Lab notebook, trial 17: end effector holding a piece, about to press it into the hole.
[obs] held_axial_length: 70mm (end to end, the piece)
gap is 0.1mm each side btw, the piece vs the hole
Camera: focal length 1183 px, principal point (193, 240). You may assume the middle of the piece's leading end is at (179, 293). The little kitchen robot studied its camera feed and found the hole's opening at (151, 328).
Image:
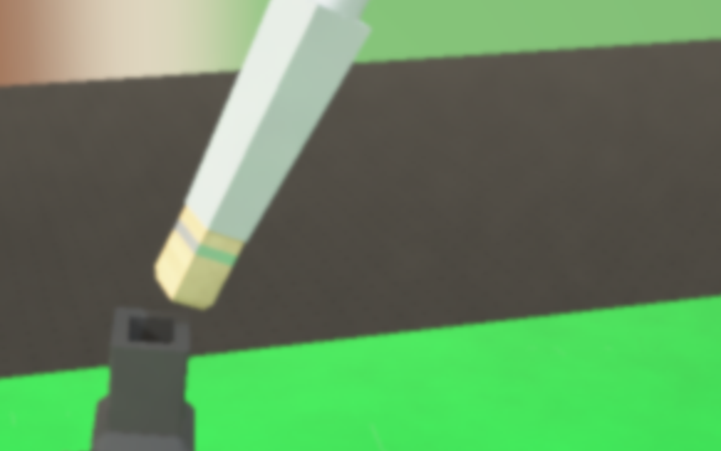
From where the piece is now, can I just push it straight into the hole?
Not yet. Swing the piece's back end 21 deg left and 4 deg closer to the camera, pivoting on its leading end. Twist it 21 deg clockwise, as seen from its back end. Move the piece 2.6 mm left and 2.5 mm closer to the camera. Then guide it straight in.

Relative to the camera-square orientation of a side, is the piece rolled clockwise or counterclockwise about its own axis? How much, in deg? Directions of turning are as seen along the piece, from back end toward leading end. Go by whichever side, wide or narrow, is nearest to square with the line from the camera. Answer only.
30 deg counterclockwise

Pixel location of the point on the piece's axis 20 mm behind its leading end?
(265, 122)

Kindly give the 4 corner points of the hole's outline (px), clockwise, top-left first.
(130, 314), (174, 317), (174, 343), (127, 340)

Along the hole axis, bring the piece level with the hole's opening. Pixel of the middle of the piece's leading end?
(177, 320)
